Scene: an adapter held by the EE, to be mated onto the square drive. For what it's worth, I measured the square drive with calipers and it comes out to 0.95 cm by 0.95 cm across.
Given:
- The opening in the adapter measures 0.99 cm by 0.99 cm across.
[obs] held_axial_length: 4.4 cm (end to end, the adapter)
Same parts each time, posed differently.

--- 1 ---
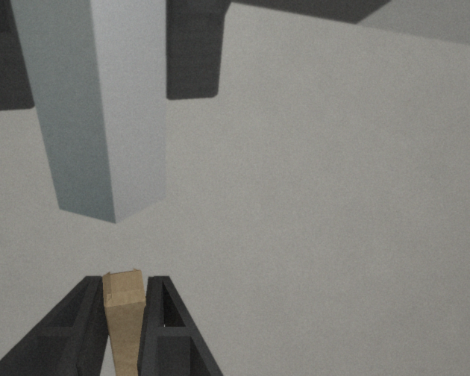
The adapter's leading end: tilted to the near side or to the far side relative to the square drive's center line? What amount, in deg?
Far side, 1°
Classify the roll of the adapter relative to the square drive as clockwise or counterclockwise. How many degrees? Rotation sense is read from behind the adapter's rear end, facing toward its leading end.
0°
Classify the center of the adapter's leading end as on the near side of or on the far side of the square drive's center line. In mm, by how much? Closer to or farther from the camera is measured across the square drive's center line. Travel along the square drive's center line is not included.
0.0 mm
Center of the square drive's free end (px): (122, 282)

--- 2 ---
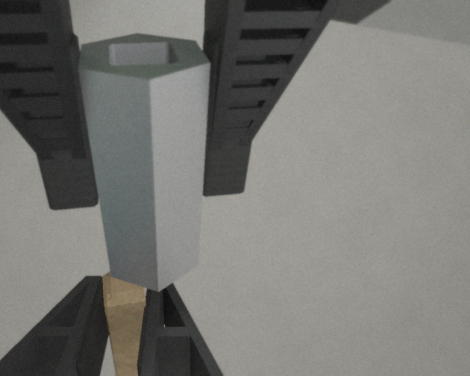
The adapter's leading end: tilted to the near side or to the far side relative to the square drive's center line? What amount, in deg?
0°
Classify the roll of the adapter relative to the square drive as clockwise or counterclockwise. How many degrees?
Clockwise, 2°
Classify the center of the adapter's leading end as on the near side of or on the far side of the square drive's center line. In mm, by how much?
Far side, 0.4 mm
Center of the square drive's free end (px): (122, 282)

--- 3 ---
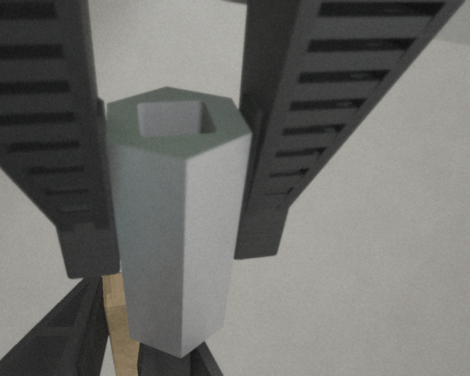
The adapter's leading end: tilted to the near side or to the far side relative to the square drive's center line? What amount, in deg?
0°
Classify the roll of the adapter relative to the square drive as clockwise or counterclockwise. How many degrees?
Clockwise, 4°
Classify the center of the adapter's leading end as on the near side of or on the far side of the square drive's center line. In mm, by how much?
Near side, 11.0 mm
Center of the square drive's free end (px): (122, 282)
